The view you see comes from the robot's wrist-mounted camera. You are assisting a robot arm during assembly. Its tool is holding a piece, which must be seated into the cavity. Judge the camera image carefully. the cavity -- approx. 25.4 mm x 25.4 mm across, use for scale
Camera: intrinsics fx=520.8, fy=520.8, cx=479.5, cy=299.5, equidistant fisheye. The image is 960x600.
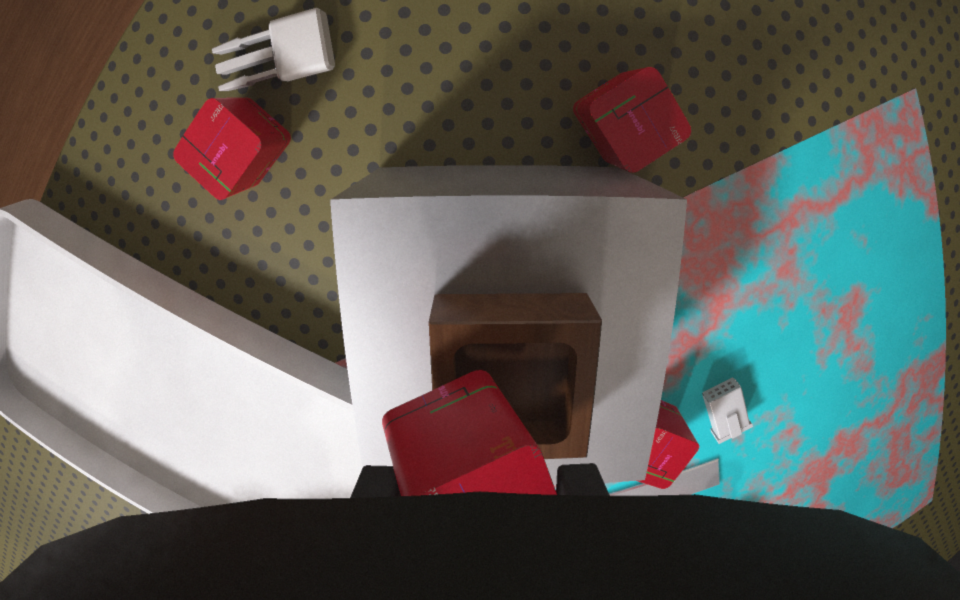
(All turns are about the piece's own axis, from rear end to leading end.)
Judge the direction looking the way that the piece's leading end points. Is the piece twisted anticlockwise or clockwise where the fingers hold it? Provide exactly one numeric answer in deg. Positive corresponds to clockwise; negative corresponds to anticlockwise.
-19

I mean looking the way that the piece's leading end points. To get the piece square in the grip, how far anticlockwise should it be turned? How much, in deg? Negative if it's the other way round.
-19

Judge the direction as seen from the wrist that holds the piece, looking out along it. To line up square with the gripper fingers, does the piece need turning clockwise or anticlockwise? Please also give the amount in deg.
Clockwise, 19°

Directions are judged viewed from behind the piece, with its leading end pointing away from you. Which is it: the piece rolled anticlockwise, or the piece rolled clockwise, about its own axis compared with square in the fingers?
Anticlockwise
